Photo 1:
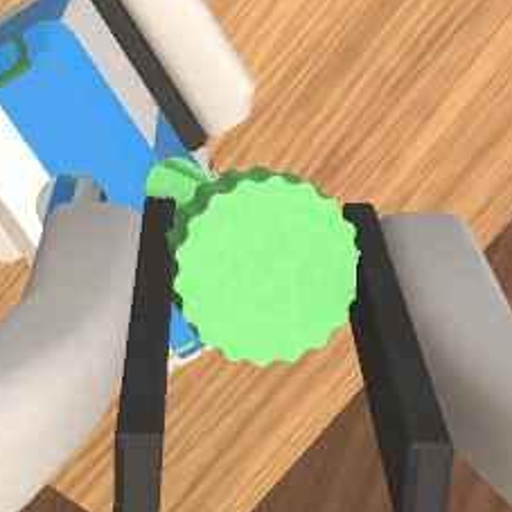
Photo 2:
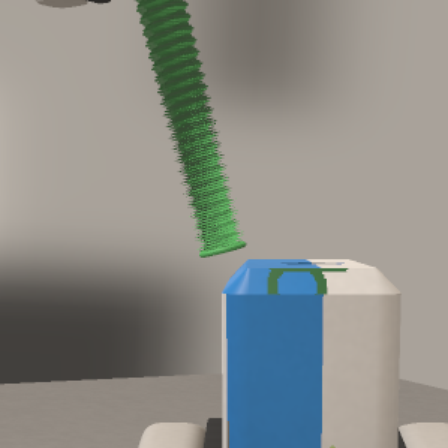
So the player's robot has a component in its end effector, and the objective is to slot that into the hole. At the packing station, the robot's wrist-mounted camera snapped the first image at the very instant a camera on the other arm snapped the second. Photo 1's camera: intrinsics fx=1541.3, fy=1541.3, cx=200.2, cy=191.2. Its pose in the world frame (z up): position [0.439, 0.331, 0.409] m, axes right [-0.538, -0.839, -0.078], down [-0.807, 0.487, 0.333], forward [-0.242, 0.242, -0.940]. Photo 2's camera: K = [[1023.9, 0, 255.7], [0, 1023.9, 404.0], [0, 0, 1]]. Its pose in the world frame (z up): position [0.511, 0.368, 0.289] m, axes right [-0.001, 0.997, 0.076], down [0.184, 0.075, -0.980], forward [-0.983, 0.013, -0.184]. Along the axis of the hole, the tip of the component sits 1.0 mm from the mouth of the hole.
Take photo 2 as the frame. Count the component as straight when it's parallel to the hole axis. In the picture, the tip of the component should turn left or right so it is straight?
left

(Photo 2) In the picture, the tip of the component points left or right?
right

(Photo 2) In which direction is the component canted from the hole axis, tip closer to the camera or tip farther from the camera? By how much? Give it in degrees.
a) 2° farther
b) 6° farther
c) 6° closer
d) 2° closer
a

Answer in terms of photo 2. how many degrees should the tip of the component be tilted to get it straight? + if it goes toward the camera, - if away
+2°

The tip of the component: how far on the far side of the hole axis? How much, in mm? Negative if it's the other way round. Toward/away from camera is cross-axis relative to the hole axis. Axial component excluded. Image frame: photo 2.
2.6

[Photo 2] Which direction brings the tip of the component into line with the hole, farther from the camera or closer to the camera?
Closer
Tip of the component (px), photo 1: (172, 184)
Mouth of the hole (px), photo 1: (71, 207)
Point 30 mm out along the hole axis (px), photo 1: (35, 348)
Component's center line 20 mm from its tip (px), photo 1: (216, 224)
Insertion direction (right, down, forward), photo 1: [0.00, -0.31, 0.95]
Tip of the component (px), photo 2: (223, 252)
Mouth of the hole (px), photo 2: (313, 263)
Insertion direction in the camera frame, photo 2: [0.00, 0.99, 0.17]
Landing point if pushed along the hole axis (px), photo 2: (223, 262)
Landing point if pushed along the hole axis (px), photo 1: (172, 180)

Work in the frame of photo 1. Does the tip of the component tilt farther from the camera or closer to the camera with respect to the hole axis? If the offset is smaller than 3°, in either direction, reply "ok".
Farther

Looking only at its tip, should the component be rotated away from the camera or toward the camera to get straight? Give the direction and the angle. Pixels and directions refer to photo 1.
Toward the camera, 11°
